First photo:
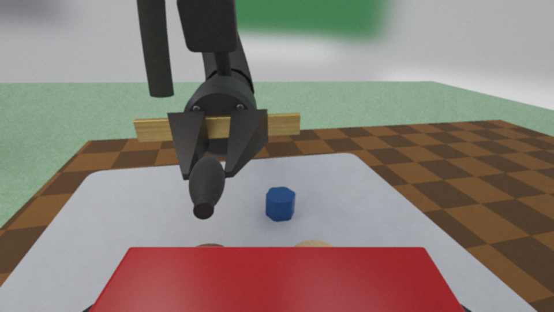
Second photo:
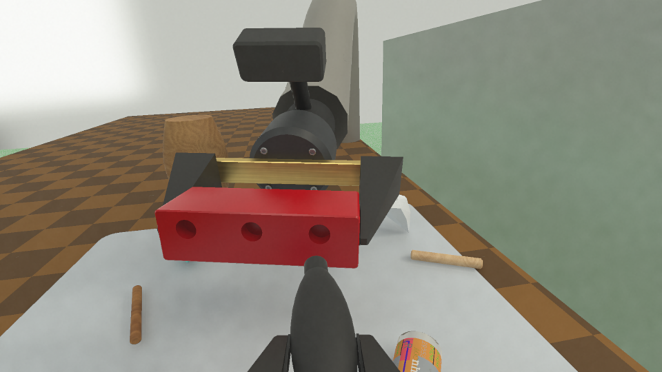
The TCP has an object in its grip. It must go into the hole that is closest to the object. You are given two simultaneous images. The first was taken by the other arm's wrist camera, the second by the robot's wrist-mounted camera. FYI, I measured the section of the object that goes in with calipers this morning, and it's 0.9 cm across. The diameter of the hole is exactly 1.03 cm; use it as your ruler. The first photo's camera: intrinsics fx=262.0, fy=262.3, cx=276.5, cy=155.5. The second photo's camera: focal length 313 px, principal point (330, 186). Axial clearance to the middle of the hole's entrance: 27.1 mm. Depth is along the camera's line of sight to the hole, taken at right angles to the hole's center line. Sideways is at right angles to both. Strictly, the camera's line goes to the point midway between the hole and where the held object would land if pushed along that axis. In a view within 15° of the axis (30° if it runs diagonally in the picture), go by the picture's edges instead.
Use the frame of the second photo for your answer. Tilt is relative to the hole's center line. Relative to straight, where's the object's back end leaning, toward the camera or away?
It's leaning away from the camera.
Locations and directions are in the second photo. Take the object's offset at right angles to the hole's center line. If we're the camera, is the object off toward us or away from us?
toward us
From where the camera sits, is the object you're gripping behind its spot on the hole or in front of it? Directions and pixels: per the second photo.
In front
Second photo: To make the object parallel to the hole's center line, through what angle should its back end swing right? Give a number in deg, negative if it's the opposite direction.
-12
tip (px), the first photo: (203, 211)
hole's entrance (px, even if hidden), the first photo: (188, 265)
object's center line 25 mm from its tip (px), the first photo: (206, 184)
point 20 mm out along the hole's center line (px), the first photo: (203, 224)
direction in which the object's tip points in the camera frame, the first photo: [0.18, 0.36, -0.91]
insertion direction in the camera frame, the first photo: [0.00, 0.48, -0.88]
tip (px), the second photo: (315, 264)
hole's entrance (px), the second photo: (319, 234)
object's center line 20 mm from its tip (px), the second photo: (319, 304)
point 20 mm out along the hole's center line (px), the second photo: (314, 256)
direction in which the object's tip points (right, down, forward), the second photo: [-0.11, -0.42, 0.90]
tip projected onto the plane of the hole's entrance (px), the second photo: (322, 232)
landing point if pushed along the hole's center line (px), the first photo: (184, 263)
